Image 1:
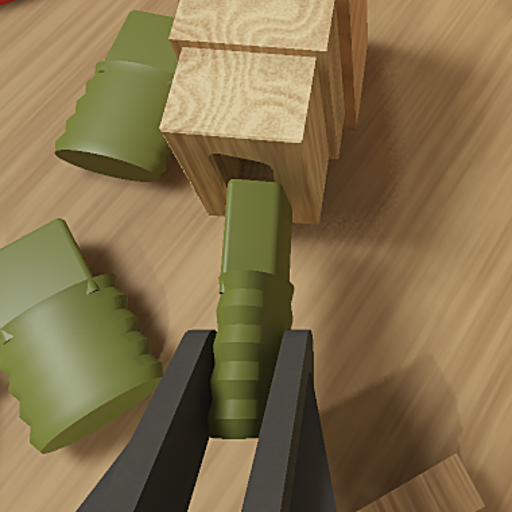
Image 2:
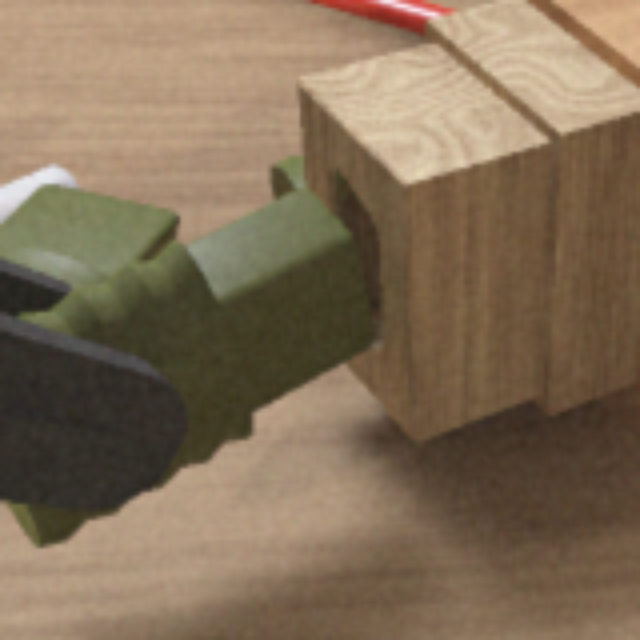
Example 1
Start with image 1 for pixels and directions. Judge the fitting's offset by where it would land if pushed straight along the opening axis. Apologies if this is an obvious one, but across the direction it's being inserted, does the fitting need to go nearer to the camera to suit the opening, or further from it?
further
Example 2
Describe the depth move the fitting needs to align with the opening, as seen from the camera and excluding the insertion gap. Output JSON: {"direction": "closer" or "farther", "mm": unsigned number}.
{"direction": "farther", "mm": 3.5}
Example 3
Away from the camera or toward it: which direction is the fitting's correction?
Away from the camera.
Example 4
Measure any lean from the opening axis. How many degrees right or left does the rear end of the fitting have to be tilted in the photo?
7.0° left.
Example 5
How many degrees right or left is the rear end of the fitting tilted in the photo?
7.0° right.
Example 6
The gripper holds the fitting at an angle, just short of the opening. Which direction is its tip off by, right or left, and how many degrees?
Left, 7.0 degrees
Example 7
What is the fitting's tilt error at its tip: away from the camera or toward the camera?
The tip is off by 6.4° toward the camera.
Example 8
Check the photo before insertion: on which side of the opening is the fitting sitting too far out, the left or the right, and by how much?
The right, 3.2 mm
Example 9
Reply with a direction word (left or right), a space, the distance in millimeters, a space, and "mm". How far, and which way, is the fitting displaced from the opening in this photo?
right 3.2 mm
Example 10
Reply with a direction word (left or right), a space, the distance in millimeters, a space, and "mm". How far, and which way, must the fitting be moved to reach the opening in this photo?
left 3.2 mm
